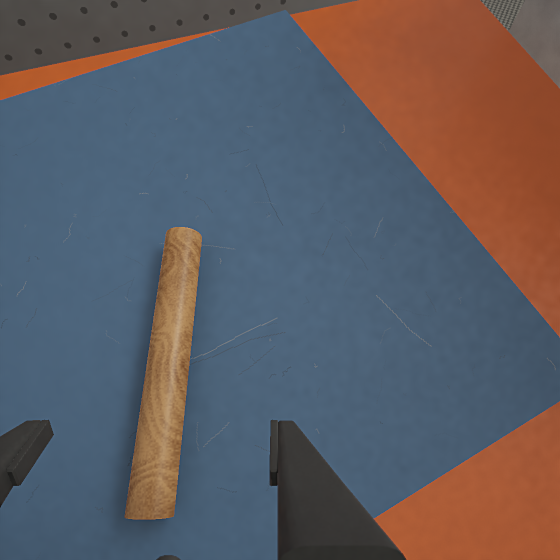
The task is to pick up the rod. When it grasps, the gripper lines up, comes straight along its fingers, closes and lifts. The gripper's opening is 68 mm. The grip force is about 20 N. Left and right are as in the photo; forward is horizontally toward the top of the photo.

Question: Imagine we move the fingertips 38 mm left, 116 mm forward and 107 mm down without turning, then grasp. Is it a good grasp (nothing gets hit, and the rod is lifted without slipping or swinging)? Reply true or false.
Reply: true

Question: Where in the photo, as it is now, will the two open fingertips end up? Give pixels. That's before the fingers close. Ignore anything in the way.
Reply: (118, 257) and (218, 257)
